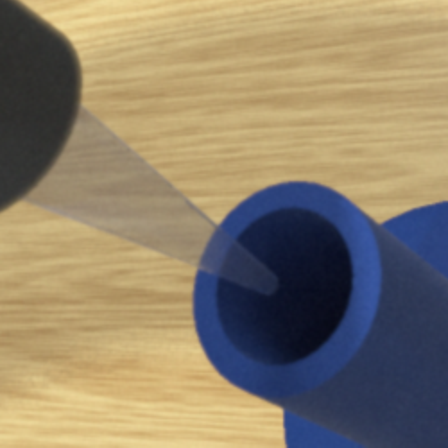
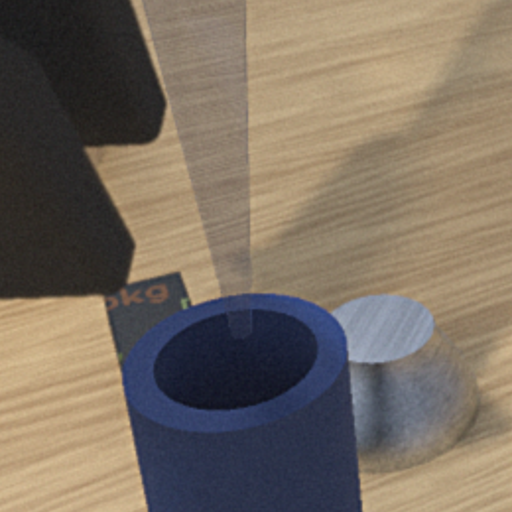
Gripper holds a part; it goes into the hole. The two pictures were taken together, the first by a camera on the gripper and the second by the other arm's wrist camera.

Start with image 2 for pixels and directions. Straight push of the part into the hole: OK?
Yes. It's lined up and straight, so guide it straight in.
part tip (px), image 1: (269, 284)
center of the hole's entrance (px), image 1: (282, 283)
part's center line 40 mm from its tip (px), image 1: (64, 159)
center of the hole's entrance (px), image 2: (236, 357)
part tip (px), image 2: (242, 332)
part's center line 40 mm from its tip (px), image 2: (196, 13)
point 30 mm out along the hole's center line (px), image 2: (204, 133)
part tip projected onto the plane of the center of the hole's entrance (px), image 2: (246, 361)
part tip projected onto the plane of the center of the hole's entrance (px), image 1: (286, 294)
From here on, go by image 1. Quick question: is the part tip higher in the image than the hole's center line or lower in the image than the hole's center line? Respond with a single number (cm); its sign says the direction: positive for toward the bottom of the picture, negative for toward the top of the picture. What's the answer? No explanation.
0.09
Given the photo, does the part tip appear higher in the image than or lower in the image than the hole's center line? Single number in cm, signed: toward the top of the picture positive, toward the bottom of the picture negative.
-0.09
